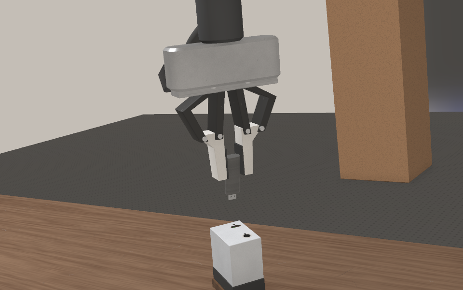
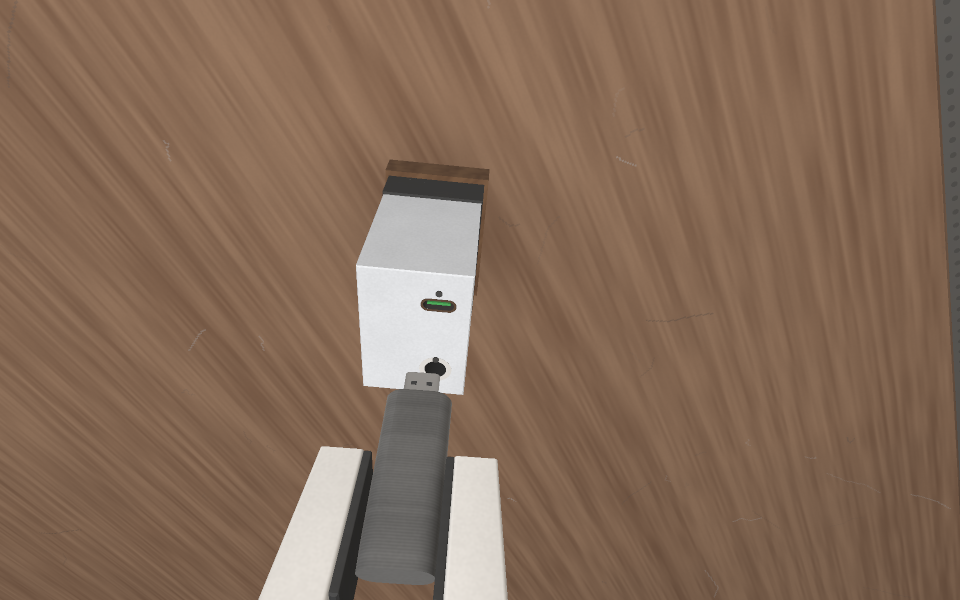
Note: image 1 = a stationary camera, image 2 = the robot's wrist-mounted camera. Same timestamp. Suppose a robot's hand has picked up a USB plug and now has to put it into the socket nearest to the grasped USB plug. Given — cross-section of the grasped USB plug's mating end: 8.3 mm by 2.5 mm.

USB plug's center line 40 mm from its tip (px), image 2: [399, 543]
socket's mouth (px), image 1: [235, 226]
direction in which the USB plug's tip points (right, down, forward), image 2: [0.04, -0.72, 0.70]
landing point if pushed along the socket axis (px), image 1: [234, 226]
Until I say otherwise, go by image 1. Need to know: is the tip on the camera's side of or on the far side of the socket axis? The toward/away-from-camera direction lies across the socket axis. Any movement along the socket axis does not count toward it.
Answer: far side
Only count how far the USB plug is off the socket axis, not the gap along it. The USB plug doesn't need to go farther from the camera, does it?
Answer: No, it doesn't.
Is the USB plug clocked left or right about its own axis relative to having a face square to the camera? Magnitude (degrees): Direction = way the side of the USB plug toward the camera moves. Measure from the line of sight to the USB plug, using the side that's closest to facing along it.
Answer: Can't tell exactly from this view: probably between 18 degrees left and 37 degrees right. A closer look or another angle would help.
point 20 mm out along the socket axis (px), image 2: [430, 354]
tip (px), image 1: [232, 198]
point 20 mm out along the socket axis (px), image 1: [234, 207]
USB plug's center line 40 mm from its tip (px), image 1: [232, 161]
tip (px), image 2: [423, 375]
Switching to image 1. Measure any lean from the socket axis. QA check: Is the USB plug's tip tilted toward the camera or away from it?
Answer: The tip is tilted 7° away from the camera.
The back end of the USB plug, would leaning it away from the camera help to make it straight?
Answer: Yes
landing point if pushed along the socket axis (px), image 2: [435, 302]
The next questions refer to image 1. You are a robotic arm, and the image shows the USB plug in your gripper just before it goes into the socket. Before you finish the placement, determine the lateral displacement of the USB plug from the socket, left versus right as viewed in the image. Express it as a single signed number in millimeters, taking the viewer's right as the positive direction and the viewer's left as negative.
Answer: -1.2 mm
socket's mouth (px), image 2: [438, 305]
